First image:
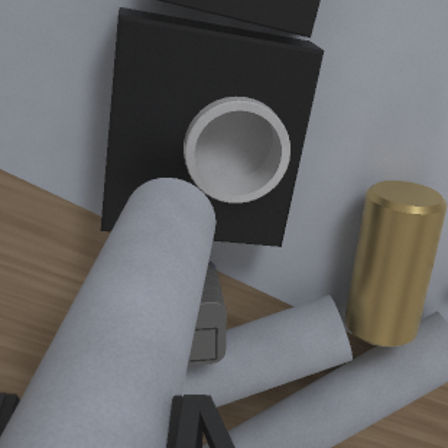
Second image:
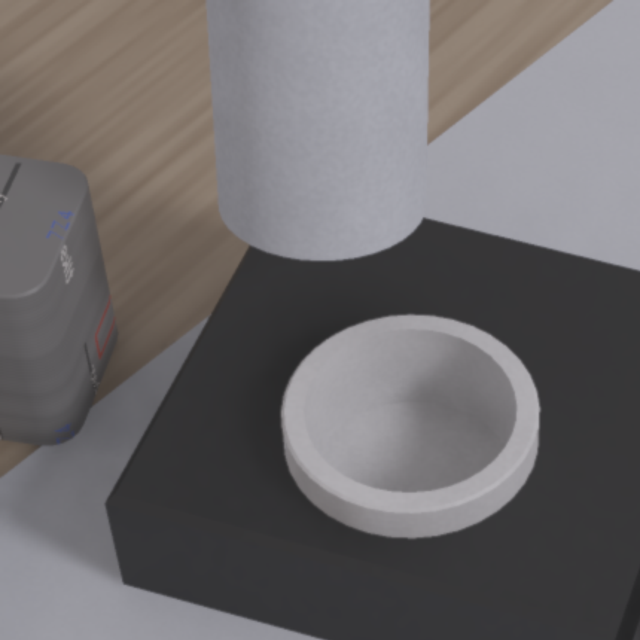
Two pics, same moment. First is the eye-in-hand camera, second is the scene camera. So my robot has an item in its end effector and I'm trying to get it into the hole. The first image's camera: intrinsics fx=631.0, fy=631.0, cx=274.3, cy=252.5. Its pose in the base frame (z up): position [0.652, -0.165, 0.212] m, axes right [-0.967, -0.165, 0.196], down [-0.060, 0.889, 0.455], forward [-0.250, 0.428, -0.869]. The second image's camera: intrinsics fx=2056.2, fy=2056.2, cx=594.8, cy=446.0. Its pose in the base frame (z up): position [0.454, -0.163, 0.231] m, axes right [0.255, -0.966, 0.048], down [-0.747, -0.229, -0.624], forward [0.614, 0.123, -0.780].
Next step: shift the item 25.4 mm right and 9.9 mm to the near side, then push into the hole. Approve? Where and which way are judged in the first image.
Not yet. Swing the item's tail end 11.3° right and 2.4° to the far side, pivoting on its tip. Then make that move, and push it straight in.
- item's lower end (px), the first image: (170, 220)
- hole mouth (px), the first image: (238, 154)
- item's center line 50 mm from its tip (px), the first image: (137, 311)
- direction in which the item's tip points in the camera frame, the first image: [0.00, -0.46, 0.89]
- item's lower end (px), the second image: (322, 201)
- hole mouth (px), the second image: (410, 408)
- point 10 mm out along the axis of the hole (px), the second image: (409, 357)
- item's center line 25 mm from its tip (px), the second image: (319, 31)
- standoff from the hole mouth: 13.0 mm
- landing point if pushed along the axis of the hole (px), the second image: (328, 269)
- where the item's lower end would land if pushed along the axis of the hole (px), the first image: (168, 203)
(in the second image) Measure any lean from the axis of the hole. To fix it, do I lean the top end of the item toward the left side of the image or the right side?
Left side
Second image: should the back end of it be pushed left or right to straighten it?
left
